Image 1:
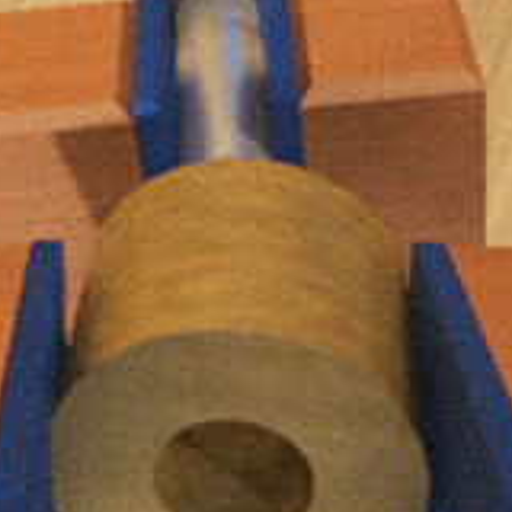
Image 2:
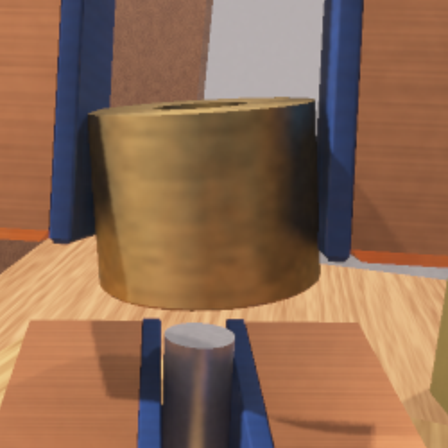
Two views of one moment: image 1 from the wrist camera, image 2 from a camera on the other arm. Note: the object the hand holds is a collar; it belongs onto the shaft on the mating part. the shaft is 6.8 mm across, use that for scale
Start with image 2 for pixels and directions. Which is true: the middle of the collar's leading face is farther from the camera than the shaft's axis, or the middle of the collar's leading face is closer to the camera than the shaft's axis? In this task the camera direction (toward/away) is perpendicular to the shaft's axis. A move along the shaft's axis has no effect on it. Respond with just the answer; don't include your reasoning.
Closer
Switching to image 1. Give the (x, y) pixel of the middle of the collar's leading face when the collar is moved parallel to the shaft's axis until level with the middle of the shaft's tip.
[240, 230]
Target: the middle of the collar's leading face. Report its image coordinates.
[245, 292]
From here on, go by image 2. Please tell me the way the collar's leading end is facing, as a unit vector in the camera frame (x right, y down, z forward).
[0.06, 0.99, 0.15]
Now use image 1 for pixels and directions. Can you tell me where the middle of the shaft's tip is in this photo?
[230, 200]
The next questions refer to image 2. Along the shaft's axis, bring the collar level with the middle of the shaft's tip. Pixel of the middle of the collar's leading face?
[205, 344]
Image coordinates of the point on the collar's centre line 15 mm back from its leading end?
[200, 113]
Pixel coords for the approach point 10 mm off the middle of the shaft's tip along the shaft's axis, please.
[203, 233]
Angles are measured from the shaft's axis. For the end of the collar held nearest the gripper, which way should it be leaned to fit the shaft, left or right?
right
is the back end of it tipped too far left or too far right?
left
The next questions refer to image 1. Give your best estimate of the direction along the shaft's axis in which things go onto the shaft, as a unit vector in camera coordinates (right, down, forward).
[0.03, -0.44, 0.90]
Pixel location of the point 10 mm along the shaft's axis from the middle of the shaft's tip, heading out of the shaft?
[237, 297]
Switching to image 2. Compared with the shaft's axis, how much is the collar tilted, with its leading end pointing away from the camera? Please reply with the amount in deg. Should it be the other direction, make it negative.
-0.5
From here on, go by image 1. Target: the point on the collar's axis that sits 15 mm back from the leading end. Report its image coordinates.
[233, 471]
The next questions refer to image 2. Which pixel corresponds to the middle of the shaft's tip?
[199, 335]
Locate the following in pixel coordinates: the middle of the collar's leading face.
[208, 277]
